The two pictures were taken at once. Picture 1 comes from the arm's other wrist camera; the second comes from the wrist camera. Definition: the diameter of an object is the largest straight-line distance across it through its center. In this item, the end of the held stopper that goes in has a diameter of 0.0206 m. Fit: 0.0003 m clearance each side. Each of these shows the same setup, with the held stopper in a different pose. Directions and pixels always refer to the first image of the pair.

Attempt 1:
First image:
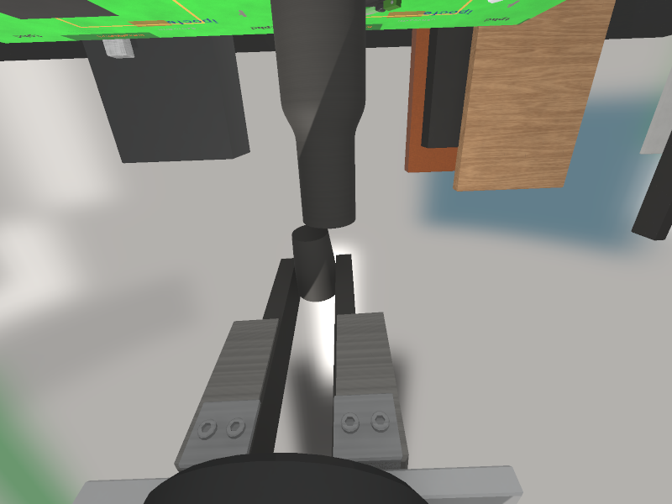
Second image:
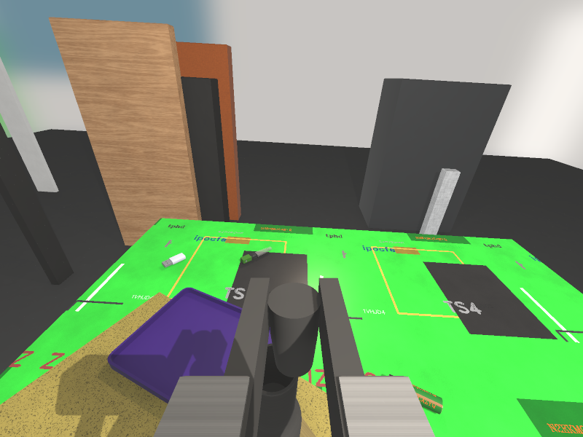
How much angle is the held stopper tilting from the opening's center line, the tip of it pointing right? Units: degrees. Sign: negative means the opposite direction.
-4
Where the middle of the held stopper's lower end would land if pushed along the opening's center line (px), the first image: [308, 220]
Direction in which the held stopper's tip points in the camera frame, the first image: [-0.09, -0.85, -0.52]

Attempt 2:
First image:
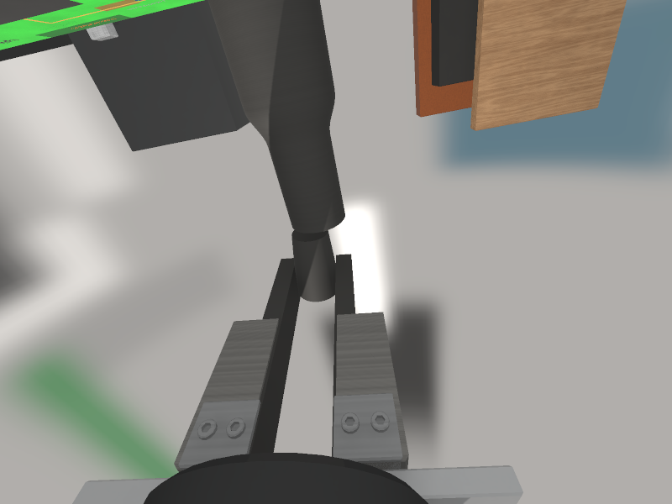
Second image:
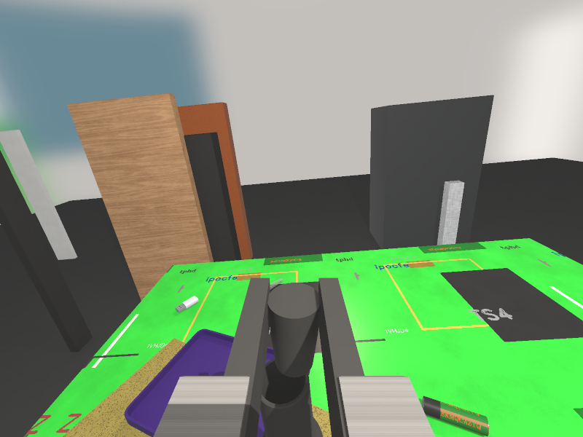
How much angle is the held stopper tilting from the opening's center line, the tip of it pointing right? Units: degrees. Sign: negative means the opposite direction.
5
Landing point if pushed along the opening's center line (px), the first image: [306, 218]
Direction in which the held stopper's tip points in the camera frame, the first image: [-0.09, -0.85, -0.52]
